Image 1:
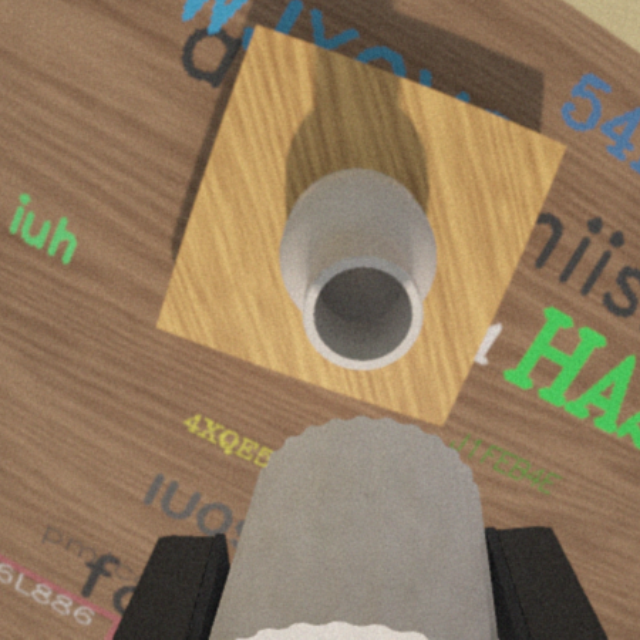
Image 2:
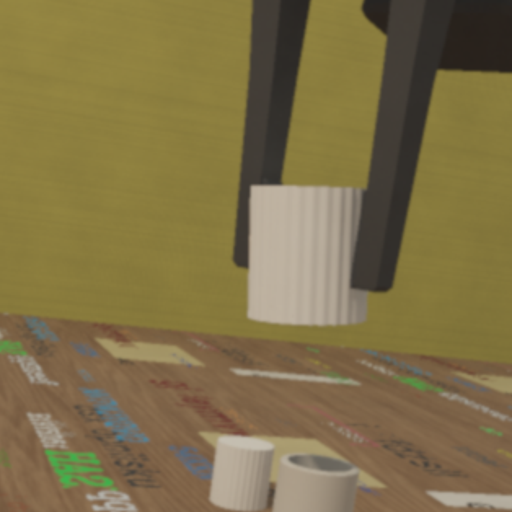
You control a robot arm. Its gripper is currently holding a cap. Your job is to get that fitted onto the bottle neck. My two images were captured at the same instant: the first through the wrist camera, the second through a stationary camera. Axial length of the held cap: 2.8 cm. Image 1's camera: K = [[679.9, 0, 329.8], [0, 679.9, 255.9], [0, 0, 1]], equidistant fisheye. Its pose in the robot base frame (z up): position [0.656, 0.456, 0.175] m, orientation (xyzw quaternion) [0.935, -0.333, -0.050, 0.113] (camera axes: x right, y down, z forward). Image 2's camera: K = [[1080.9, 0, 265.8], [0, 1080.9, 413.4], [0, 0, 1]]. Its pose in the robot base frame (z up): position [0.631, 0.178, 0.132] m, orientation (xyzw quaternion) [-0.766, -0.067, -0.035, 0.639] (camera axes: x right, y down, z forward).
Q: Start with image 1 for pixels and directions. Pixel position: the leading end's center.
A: [366, 509]
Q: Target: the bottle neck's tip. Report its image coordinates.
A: [363, 315]
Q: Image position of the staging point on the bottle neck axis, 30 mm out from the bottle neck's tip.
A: [370, 401]
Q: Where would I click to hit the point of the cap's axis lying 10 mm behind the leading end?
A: [361, 570]
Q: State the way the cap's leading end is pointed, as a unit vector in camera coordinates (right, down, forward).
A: [0.09, -0.33, 0.94]
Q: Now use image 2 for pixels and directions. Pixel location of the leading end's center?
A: [307, 318]
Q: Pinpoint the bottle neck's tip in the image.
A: [320, 463]
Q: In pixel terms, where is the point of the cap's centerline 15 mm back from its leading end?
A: [309, 249]
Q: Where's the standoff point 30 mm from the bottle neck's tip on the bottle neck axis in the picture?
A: [339, 337]
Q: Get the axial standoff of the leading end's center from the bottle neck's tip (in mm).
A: 34.2
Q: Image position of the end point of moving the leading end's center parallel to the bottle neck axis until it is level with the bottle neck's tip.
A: [285, 467]
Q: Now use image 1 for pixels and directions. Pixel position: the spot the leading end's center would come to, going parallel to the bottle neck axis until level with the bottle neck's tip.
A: [360, 386]
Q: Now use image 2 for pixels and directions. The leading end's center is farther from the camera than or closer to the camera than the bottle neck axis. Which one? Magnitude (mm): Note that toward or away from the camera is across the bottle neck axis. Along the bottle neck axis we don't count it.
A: 9.3 mm closer
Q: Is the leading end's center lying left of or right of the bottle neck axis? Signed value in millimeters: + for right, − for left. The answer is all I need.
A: -7.8
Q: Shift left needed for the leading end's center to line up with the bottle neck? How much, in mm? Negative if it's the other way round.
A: -7.8
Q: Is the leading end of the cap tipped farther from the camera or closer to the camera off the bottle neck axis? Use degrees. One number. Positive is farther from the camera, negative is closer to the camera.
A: 1
